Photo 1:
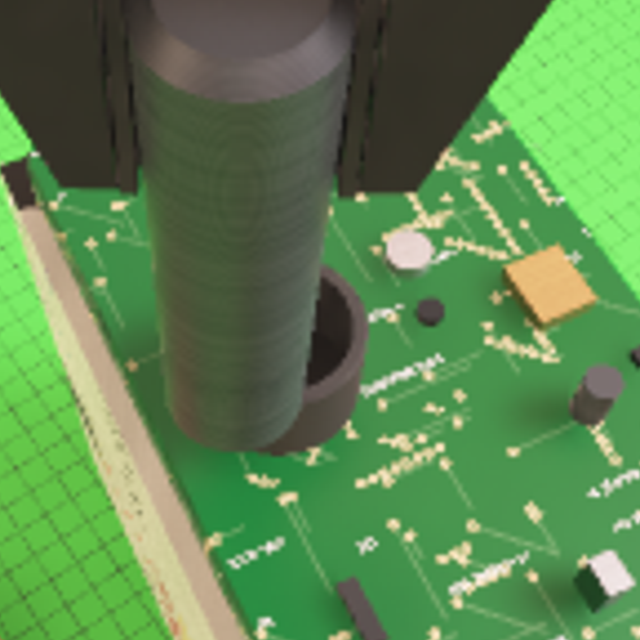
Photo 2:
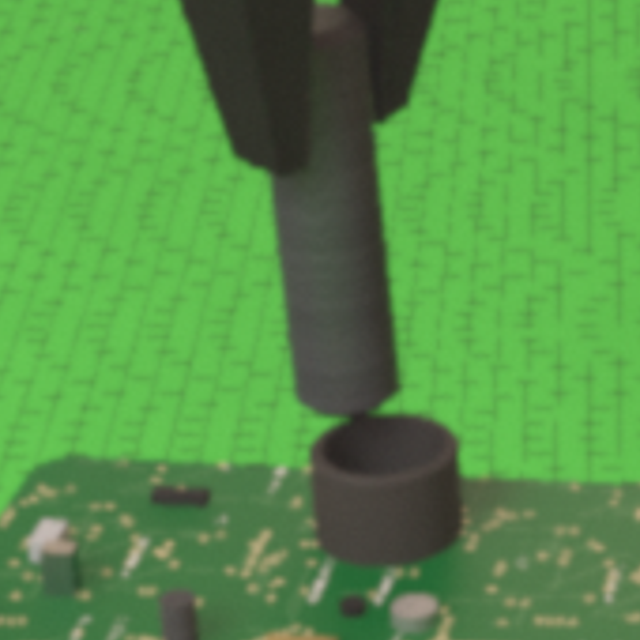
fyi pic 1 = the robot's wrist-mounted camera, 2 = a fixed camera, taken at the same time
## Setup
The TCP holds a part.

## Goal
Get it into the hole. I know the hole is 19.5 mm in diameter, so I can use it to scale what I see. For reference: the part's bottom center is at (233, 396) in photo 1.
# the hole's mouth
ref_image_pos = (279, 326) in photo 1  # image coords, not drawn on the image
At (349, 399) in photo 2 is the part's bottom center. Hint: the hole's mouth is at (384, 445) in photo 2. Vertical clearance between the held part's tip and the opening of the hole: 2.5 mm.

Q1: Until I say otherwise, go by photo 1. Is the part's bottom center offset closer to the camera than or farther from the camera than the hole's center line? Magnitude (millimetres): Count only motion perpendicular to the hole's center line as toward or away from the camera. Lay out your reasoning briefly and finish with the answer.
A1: Photo 1: bottom at (233, 396), hole at (279, 326)
Photo 2: bottom at (349, 399), hole at (384, 445)
Let g be the gap along the axis, d the offset away from photo 1's camera, and s the offset to the right in photo 1
s ≈ -5.9 mm
In photo 1 it looks -8.8 mm out along the axis: 0.52 g + 0.86 d + 0.03 s = -8.8
In photo 2 it looks 7.8 mm out along the axis: 0.88 g - 0.3 d - 0.36 s = 7.8
Solving: g = 2.5 mm, d = -11.5 mm
So: Closer, 11.5 mm

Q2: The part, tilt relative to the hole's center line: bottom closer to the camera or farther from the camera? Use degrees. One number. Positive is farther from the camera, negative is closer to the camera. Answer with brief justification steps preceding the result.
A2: Bottom at (233, 396)
50 mm back along its center line: (238, 131)
If it were straight, that would be at (220, 121)
The difference has a component of 9.7 px closer to the camera
At about 9.29 px/mm, that's 9.7 / 9.29 = 1.0 mm
Its top leans asin(1.0 / 50) = 1° that way, so its bottom points farther from the camera
So: 1

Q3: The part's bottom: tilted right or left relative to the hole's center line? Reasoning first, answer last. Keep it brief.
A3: Bottom at (233, 396)
50 mm back along its center line: (238, 131)
If it were straight, that would be at (220, 121)
The difference has a component of 18.3 px right
At about 11.83 px/mm, that's 18.3 / 11.83 = 1.5 mm
Its top leans asin(1.5 / 50) = 2° that way, so its bottom points left
So: Left

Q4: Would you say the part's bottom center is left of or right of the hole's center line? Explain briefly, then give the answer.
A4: Bottom at (233, 396), hole at (279, 326)
Gap along the axis ≈ 2.5 mm
Pushed straight in, it lands at (234, 405)
Its miss has a component of 45.7 px left
Scale that way ≈ 7.74 px/mm
Offset = 45.7 / 7.74 = 5.9 mm
So: Left
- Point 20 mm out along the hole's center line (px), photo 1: (282, 235)
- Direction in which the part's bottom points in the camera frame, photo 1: [0.00, 0.43, 0.90]
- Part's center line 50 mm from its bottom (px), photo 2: (317, 111)
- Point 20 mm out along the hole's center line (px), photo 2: (376, 331)
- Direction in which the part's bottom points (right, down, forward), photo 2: [0.04, 0.91, 0.42]
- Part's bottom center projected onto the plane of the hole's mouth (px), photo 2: (350, 412)
